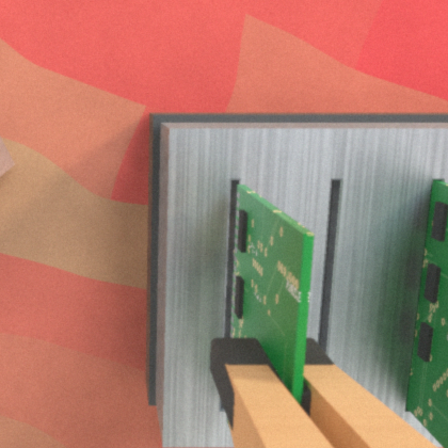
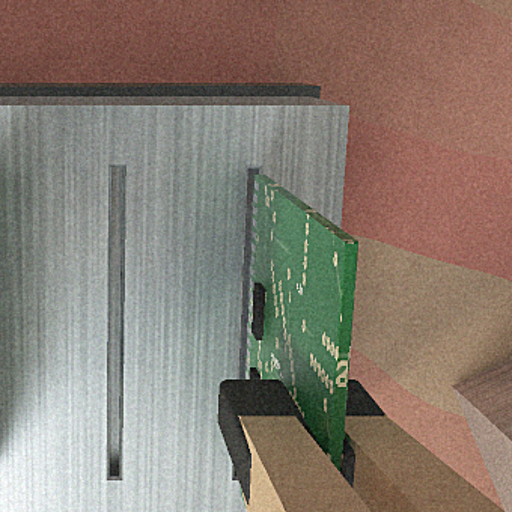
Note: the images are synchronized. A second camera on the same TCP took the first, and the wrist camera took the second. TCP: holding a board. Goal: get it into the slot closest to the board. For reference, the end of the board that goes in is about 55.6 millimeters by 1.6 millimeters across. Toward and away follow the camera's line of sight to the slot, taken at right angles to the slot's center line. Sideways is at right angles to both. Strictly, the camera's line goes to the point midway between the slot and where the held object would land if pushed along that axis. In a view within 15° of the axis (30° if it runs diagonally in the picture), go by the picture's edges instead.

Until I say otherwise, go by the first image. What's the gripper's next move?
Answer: It's lined up and straight, so slide it straight in.
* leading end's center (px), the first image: (235,307)
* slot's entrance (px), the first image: (230,300)
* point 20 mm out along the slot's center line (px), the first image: (244,324)
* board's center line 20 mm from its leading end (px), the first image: (250,333)
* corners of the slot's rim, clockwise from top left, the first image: (231,182), (239,182), (229,408), (221,408)
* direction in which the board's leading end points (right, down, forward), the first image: [0.00, -0.29, 0.96]
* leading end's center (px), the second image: (251,340)
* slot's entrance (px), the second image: (246,329)
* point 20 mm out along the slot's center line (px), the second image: (265,362)
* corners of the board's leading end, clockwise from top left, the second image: (254,179), (264,179), (249,487), (240,487)
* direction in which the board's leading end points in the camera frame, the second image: [0.00, -0.29, 0.96]
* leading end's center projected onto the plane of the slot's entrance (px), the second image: (245,330)
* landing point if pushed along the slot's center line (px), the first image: (230,299)
